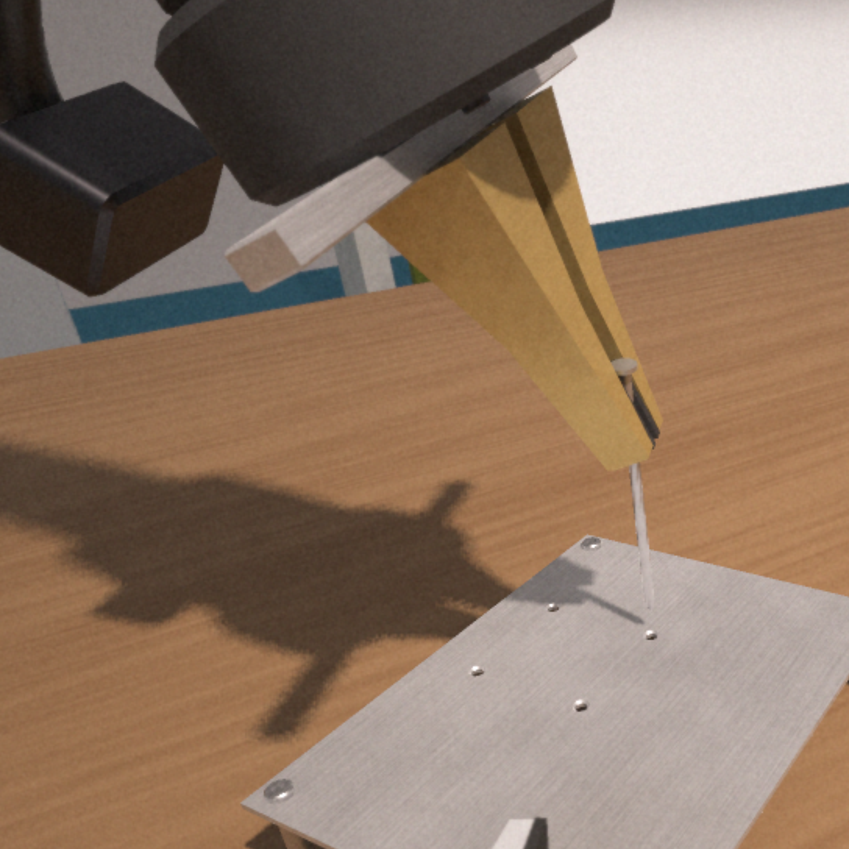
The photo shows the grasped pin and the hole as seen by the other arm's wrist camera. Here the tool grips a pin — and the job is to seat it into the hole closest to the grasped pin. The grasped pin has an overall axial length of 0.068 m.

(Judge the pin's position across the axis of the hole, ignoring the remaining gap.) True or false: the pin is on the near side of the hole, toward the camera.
False
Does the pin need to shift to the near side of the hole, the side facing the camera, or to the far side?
near
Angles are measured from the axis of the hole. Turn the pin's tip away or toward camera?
toward
